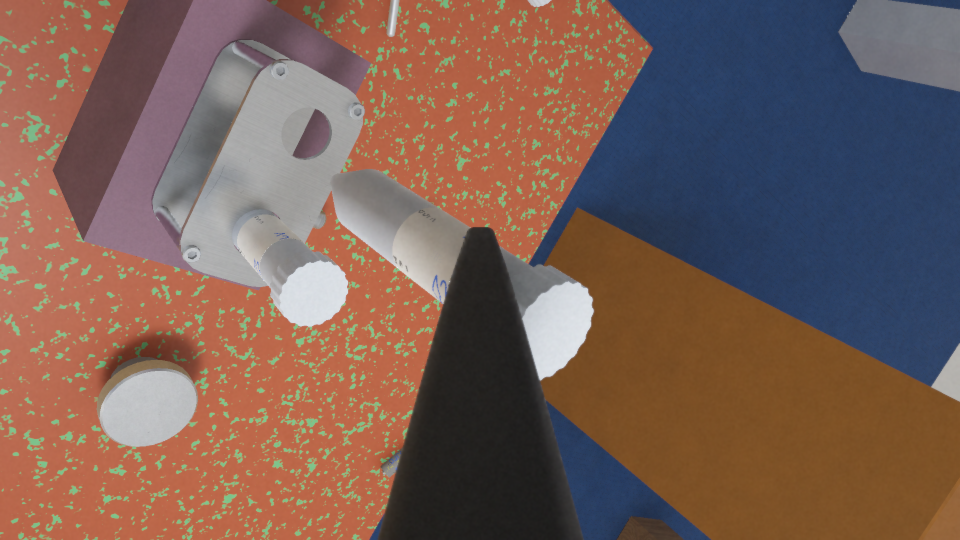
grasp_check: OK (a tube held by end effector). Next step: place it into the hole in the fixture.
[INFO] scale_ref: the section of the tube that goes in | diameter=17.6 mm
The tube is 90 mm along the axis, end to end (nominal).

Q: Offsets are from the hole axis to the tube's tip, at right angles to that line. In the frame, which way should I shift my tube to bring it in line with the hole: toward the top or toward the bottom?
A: bottom
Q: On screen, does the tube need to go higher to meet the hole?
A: No
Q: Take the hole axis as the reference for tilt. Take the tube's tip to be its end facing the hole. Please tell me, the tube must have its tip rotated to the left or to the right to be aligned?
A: To the right.
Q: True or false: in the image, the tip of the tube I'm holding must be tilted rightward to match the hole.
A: True
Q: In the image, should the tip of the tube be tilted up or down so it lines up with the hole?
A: down
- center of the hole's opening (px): (307, 134)
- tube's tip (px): (337, 181)
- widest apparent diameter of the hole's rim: 53 px
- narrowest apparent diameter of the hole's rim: 49 px
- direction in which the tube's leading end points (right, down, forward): [-0.60, -0.41, 0.68]
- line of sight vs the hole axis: 26.6°
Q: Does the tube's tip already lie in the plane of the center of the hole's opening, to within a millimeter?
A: no
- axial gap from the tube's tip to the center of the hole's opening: 52 mm
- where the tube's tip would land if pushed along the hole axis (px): (271, 132)
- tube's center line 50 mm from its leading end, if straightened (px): (428, 248)
